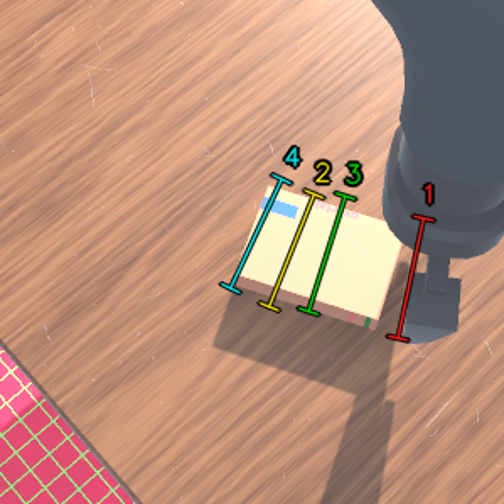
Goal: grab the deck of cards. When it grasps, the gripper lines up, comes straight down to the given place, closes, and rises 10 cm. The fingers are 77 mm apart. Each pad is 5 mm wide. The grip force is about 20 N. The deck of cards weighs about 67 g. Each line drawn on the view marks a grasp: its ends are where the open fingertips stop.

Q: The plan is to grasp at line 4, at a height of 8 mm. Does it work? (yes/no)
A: yes
